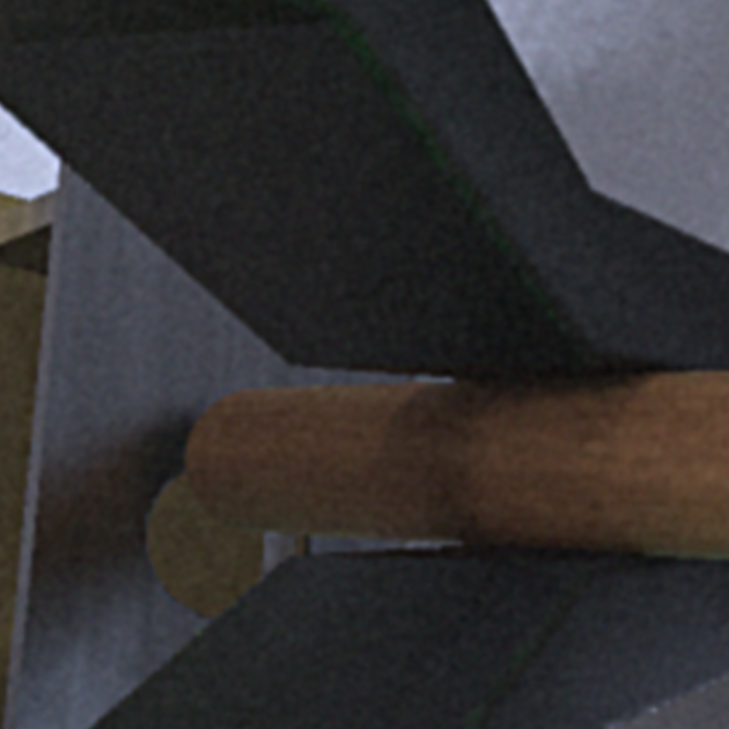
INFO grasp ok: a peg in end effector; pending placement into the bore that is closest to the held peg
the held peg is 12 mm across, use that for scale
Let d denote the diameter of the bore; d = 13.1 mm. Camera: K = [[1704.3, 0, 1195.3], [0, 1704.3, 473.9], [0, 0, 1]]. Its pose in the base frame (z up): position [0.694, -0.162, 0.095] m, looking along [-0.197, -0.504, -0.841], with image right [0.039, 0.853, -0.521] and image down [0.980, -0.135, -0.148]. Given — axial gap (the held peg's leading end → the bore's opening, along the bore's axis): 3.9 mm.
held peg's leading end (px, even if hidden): (258, 460)
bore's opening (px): (231, 540)
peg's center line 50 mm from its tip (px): (646, 464)
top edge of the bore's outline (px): (209, 464)
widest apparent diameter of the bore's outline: 160 px
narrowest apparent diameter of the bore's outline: 152 px
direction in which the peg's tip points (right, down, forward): [-0.82, -0.01, 0.57]
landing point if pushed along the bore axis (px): (231, 466)
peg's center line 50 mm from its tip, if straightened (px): (681, 357)
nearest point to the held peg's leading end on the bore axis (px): (258, 534)
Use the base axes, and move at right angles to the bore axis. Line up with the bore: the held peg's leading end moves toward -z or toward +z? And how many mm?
0 mm
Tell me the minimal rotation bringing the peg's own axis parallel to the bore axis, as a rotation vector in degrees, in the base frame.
[-3, 0, 9]
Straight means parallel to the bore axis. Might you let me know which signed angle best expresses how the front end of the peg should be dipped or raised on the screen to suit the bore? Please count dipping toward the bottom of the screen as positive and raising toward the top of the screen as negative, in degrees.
+7°
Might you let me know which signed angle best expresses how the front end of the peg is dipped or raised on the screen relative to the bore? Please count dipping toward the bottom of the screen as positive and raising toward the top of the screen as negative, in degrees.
-7°
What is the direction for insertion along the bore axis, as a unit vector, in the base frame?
[0.00, -1.00, 0.00]
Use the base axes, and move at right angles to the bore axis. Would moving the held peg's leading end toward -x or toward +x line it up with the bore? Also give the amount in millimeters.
+x, 6 mm
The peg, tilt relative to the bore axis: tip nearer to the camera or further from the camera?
further
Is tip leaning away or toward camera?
away
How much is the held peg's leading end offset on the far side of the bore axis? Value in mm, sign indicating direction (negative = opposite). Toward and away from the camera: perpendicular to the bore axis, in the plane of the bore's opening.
+2
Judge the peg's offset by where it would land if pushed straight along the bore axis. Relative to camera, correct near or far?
Near
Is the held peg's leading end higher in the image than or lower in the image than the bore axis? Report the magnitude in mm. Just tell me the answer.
higher, 6 mm
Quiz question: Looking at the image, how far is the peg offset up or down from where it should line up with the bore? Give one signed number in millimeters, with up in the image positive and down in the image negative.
+6 mm
